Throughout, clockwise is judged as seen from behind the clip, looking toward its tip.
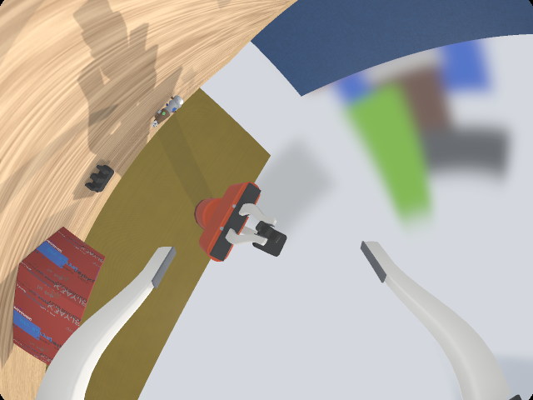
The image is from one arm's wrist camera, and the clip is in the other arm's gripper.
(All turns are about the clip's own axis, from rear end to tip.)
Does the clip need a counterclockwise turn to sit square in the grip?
No
